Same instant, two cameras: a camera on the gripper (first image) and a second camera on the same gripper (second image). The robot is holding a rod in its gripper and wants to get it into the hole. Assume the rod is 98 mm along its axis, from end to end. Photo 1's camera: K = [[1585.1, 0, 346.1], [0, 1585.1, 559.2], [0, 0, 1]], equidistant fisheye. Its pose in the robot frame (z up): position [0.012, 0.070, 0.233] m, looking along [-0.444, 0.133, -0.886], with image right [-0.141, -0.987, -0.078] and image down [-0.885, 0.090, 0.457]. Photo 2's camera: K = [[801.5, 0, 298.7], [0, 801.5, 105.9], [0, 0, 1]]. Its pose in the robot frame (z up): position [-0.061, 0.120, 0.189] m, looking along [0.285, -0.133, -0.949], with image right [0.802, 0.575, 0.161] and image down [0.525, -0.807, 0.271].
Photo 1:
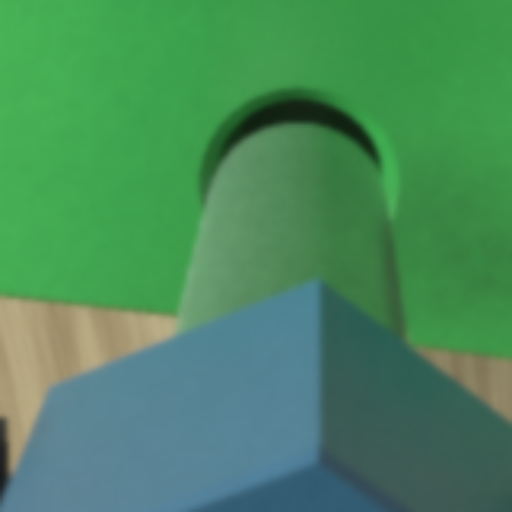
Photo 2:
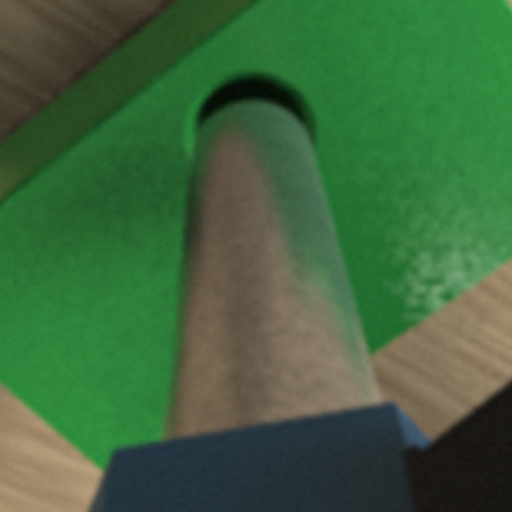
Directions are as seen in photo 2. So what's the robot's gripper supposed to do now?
It's lined up and straight, so push it straight in.
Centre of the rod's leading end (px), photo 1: (297, 210)
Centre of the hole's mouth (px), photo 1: (298, 185)
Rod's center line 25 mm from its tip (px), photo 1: (293, 285)
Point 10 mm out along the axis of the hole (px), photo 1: (297, 209)
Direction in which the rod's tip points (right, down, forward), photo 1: [-0.02, -0.47, 0.88]
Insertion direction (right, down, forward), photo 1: [-0.01, -0.47, 0.88]
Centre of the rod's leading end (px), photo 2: (252, 158)
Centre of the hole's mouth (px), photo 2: (250, 134)
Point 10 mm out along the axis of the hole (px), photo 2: (252, 158)
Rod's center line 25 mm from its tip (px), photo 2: (258, 237)
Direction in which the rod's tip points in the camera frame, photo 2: [-0.09, -0.33, 0.94]
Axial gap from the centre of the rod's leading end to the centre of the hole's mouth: 10.4 mm
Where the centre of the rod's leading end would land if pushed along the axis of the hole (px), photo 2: (250, 134)
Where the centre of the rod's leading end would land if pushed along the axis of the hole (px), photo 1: (299, 185)
